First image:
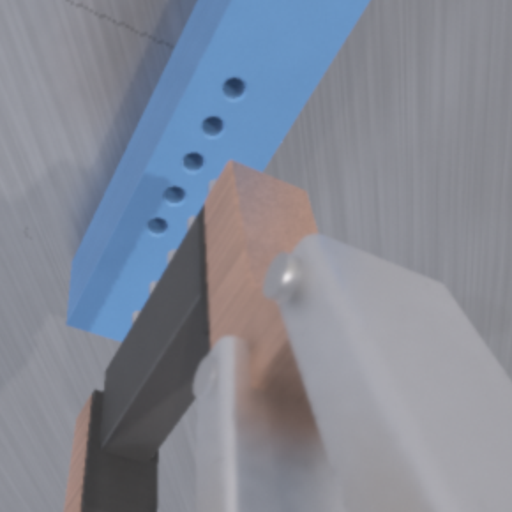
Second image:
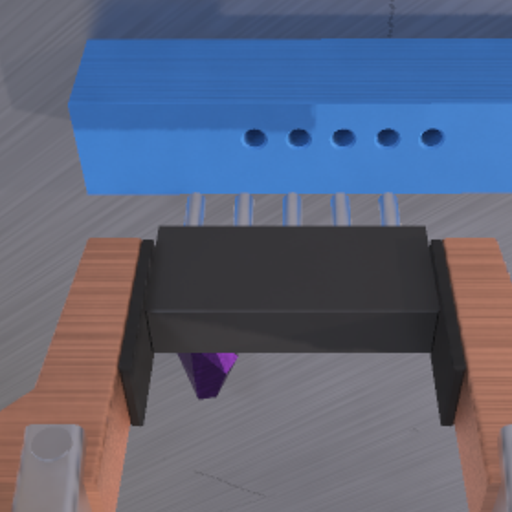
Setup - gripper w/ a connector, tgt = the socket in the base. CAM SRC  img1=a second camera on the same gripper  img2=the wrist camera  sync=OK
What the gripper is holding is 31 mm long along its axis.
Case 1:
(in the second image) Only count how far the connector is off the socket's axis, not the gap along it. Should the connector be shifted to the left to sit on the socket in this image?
No
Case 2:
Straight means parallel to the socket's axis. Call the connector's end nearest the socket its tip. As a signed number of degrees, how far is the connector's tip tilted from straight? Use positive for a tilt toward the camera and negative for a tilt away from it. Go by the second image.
-2°
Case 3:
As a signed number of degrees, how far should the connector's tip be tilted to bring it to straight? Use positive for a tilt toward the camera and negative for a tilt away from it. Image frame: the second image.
+2°
